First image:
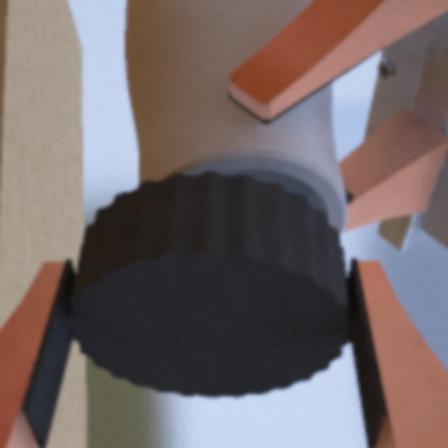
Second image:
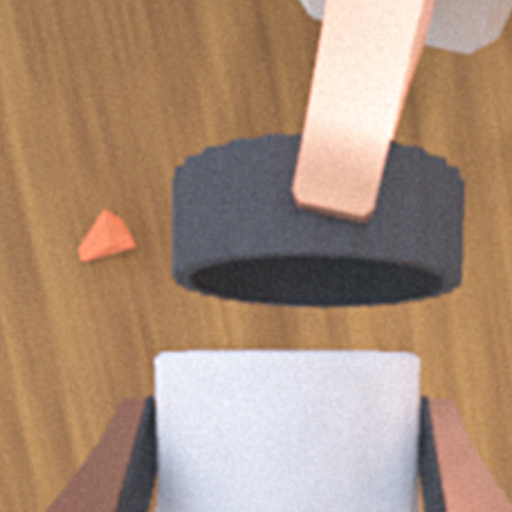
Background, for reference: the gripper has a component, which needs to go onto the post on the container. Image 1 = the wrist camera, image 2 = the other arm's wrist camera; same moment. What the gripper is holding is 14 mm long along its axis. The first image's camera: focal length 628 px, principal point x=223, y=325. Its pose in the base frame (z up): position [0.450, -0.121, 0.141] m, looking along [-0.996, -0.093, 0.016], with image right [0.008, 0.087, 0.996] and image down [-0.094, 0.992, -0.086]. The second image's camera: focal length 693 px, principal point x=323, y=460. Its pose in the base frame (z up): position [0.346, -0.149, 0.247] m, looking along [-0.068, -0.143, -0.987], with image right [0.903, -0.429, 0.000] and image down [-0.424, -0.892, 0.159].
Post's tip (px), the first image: x=243, y=231
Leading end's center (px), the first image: x=212, y=266
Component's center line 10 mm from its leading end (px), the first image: x=211, y=318
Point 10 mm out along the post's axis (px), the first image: x=247, y=277
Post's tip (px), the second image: x=288, y=354
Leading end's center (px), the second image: x=317, y=285
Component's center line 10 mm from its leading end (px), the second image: x=318, y=216
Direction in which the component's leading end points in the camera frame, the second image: [-0.01, 1.00, 0.06]
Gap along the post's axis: 0.010 m
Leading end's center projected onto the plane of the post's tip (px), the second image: x=317, y=355
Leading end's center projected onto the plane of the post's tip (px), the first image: x=210, y=218
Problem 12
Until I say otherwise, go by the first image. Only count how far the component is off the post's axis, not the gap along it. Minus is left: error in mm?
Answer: -6 mm
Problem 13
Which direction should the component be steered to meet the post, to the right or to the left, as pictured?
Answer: It should be steered to the right.
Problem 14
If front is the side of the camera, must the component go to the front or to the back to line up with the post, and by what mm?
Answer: To the back, 4 mm.
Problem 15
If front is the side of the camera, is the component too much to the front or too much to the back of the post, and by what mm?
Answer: Too much to the front, 4 mm.
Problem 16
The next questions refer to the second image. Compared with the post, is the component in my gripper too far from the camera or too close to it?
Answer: It's too far from the camera.
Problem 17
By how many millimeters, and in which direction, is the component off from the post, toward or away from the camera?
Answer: 6 mm away from the camera
